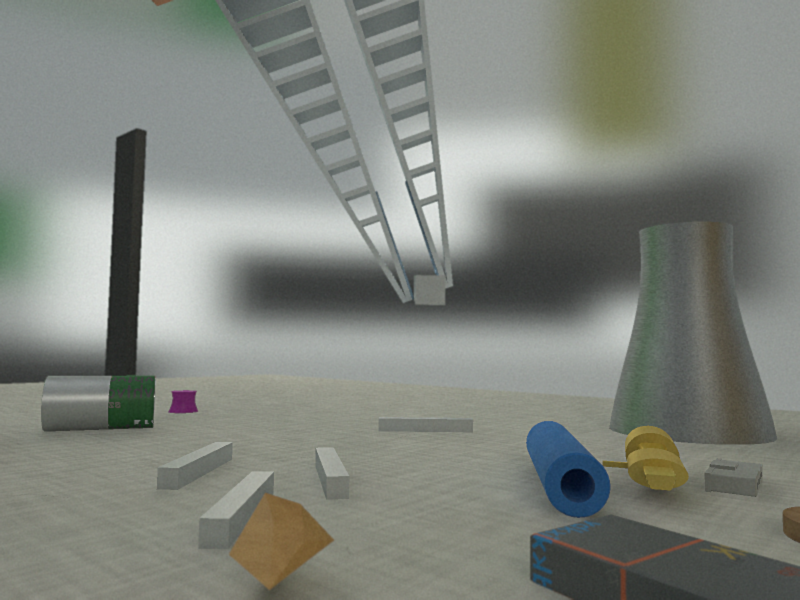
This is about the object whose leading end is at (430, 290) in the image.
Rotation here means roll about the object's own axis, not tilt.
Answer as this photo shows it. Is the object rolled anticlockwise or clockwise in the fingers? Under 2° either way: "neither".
Clockwise
